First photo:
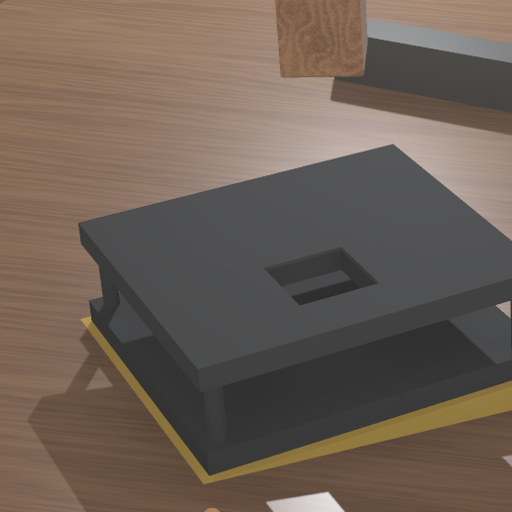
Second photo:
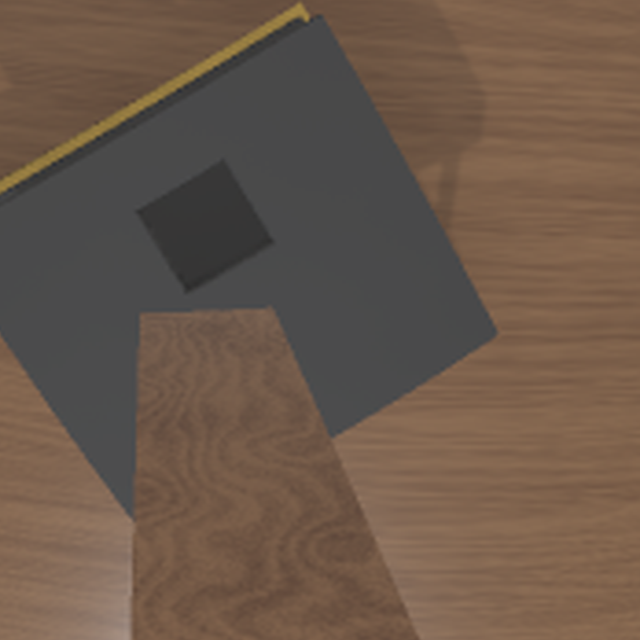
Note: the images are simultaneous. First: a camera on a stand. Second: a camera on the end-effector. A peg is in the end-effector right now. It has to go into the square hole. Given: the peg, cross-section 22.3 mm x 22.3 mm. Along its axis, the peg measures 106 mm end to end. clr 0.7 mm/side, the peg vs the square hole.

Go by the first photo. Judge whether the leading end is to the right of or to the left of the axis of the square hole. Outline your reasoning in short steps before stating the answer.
Leading end at (325, 61), square hole at (320, 275)
Gap along the axis ≈ 60.7 mm
Pushed straight in, it lands at (336, 256)
Its miss has a component of 17.2 px right
Scale that way ≈ 3.5 px/mm
Offset = 17.2 / 3.5 = 4.9 mm
So: right
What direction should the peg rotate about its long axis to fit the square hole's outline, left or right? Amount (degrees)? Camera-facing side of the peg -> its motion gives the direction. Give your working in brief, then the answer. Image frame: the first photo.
Across its leading end, its midline runs from (287, 62) to (363, 61)
Matched to the square hole, that would run from (290, 69) to (359, 54)
So it's rolled about 29° left
So: 29° right
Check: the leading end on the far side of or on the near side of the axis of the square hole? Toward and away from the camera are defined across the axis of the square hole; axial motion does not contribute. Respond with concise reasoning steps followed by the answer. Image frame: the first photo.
The first photo: leading end at (325, 61), square hole at (320, 275)
The second photo: leading end at (207, 369), square hole at (206, 227)
Let g be the gap along the axis, d the offset away from the first photo's camera, and s the offset to the right in the first photo
s ≈ 4.9 mm
In the first photo it looks 58.1 mm out along the axis: 0.87 g + 0.49 d = 58.1
In the second photo it looks 24.0 mm out along the axis: 0.24 g + 0.96 d - 0.14 s = 24.0
Solving: g = 60.9 mm, d = 10.5 mm
So: far side
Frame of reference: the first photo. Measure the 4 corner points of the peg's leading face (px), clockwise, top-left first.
(290, 47), (365, 46), (361, 76), (283, 77)
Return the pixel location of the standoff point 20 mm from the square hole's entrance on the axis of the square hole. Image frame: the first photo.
(316, 213)
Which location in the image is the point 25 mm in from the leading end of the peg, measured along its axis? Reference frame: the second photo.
(218, 434)
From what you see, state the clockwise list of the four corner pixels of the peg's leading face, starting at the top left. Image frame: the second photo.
(144, 316), (267, 310), (267, 419), (148, 425)
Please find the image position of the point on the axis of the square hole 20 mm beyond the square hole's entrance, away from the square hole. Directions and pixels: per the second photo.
(212, 248)
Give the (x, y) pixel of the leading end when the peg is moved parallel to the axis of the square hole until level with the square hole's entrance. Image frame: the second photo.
(190, 272)
